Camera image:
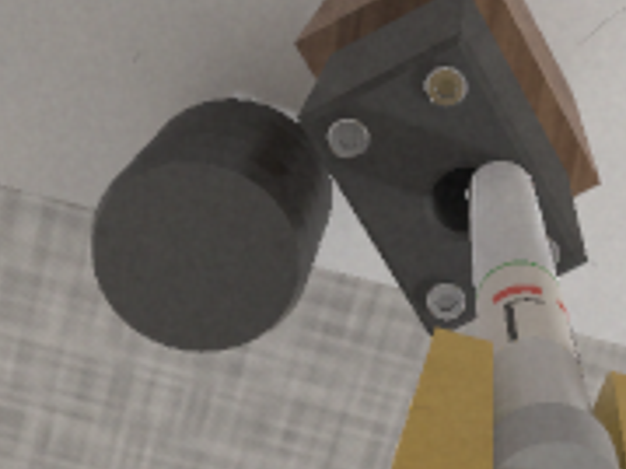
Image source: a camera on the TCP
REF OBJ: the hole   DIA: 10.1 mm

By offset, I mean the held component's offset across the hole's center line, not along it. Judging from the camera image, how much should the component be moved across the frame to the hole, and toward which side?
5 mm toward the left
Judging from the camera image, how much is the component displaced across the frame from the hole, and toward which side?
5 mm toward the right
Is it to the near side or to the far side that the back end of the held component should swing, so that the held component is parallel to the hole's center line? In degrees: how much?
Far side, 1.3 degrees
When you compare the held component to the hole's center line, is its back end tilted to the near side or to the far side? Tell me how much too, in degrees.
Near side, 1.3 degrees
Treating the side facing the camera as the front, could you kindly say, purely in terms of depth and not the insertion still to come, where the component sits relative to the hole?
In front of it
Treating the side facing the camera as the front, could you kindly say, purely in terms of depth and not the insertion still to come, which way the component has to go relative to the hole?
Toward the back
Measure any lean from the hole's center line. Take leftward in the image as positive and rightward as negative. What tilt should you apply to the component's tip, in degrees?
-1.6°
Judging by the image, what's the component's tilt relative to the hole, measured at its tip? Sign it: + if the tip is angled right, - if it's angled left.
-1.6°
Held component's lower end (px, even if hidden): (500, 191)
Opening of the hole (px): (465, 202)
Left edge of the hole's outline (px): (430, 203)
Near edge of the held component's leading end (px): (500, 162)
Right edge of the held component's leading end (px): (530, 190)
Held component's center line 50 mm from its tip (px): (521, 314)
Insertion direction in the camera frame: [-0.09, -0.34, 0.94]
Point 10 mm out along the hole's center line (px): (465, 224)
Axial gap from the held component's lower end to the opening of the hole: 0.000 m
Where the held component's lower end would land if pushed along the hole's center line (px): (500, 190)
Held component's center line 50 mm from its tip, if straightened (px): (508, 324)
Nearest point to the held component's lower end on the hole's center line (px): (465, 203)
